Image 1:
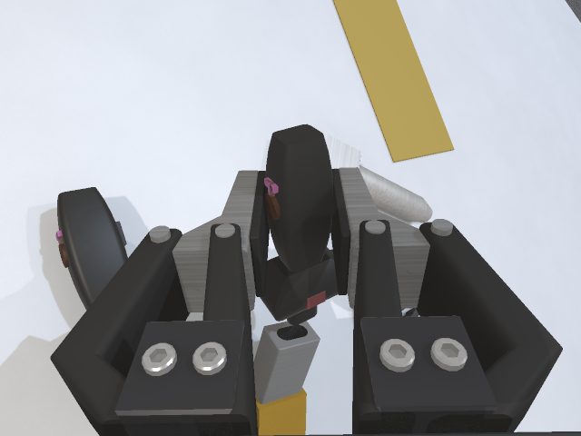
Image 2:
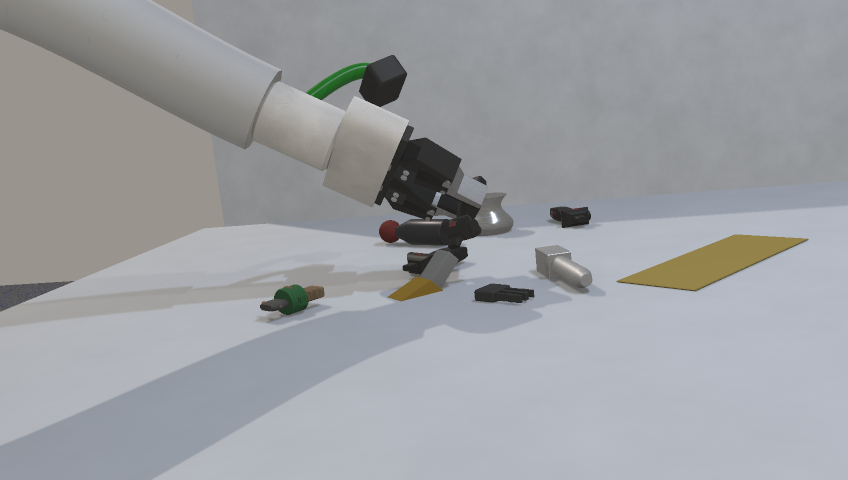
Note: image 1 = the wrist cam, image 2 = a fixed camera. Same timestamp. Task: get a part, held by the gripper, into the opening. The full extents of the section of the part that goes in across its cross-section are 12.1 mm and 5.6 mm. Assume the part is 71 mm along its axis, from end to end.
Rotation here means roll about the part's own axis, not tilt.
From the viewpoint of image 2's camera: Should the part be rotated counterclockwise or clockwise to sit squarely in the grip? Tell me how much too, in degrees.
counterclockwise, 30 degrees
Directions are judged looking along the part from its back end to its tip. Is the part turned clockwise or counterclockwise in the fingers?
counterclockwise
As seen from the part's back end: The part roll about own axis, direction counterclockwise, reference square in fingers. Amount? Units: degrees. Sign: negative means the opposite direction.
30
